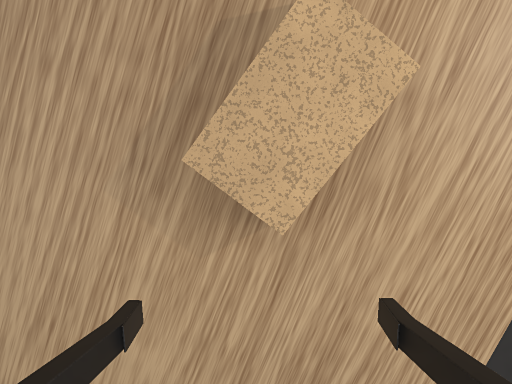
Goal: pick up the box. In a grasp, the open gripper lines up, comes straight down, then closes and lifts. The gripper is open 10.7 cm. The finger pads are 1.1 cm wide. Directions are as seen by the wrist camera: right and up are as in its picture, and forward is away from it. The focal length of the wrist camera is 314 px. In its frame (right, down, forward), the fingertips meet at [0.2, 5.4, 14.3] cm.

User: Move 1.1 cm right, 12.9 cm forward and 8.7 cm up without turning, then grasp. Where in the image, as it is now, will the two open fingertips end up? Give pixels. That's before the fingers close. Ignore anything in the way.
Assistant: [208, 154] and [332, 152]

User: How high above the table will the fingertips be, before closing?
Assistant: 1.9 cm

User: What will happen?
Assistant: A finger hits the box on the way in.

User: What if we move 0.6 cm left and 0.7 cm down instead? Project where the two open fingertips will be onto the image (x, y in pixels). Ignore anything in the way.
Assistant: [129, 326] and [365, 324]

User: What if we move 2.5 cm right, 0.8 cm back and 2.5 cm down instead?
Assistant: [194, 377] and [444, 375]
